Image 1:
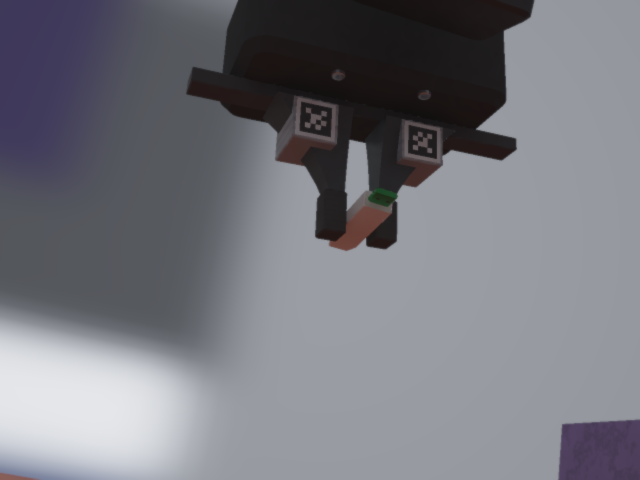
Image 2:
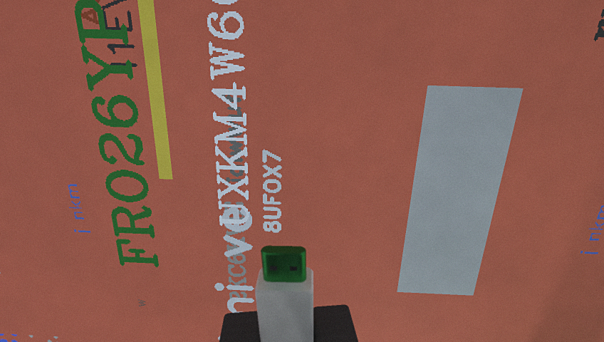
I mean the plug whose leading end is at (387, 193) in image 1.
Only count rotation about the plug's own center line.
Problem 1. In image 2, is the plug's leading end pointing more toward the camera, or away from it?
Toward
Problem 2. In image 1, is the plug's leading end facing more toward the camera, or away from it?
Toward
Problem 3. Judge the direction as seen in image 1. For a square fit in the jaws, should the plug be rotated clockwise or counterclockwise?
Counterclockwise
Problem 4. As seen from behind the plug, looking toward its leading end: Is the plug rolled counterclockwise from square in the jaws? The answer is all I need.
Yes
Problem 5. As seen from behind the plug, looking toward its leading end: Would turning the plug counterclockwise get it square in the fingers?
No
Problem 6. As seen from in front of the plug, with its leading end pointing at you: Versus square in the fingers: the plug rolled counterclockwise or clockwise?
Clockwise
